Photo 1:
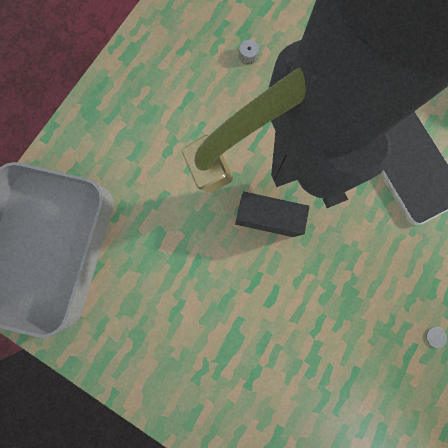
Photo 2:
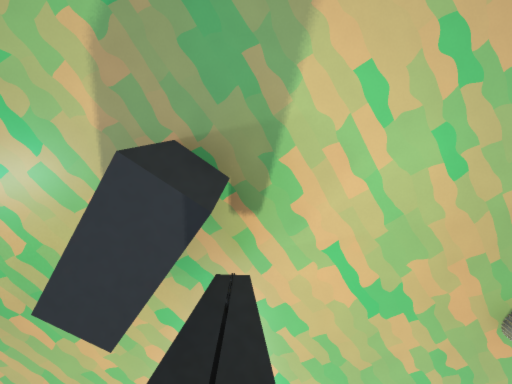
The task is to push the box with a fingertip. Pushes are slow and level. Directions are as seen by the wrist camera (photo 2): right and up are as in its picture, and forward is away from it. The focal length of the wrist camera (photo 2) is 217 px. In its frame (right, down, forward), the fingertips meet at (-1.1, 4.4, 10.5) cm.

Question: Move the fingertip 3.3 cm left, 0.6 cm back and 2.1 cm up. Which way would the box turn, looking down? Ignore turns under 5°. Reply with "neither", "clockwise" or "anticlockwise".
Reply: clockwise
